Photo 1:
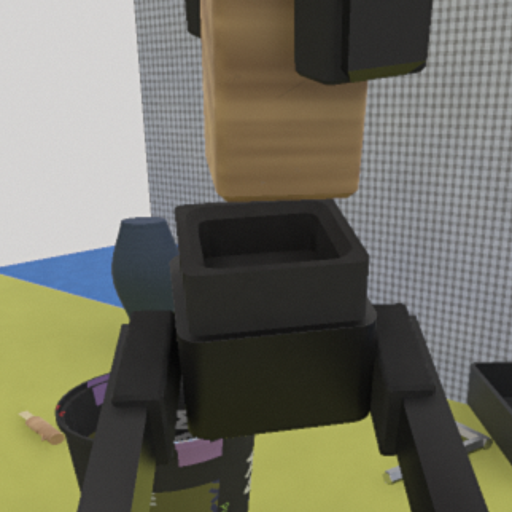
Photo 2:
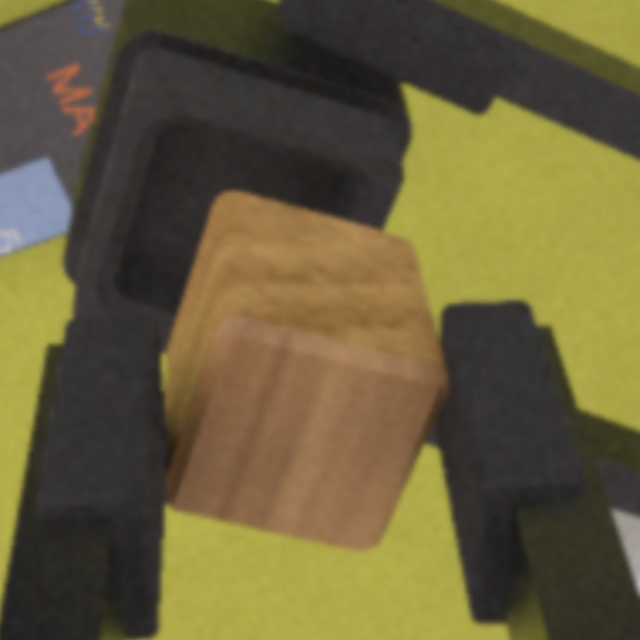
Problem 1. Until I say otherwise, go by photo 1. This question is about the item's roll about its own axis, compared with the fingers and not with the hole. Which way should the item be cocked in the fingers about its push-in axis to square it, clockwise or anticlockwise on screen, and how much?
anticlockwise, 19°
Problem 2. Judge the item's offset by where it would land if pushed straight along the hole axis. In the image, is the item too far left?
No
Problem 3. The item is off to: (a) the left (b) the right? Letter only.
b
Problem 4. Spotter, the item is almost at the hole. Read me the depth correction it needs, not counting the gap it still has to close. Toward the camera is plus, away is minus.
-4 mm
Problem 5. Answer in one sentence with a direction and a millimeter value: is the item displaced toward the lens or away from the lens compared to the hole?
It is displaced 4 mm toward the lens.
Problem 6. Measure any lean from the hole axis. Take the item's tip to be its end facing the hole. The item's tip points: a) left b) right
a
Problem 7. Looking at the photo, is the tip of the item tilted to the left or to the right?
To the left.
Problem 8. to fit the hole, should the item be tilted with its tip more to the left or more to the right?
right
